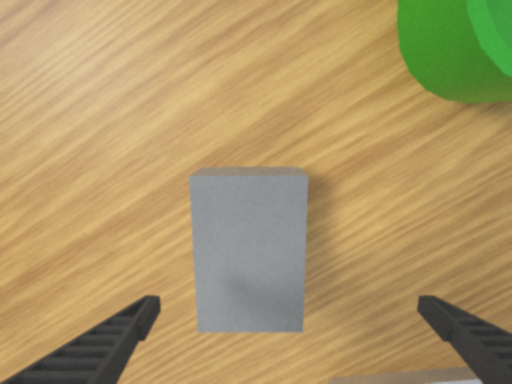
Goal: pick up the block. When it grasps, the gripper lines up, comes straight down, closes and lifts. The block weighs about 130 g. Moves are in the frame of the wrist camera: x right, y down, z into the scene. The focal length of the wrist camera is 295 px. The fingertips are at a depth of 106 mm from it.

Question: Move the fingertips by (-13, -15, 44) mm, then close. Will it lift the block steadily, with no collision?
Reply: Yes

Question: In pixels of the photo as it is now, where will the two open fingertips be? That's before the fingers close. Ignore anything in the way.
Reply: (162, 241) and (343, 241)

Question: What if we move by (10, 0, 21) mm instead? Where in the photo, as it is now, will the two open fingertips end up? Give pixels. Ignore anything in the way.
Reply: (199, 284) and (413, 284)

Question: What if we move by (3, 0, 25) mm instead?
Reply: (184, 281) and (392, 281)

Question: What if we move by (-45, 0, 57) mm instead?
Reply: (112, 264) and (278, 263)
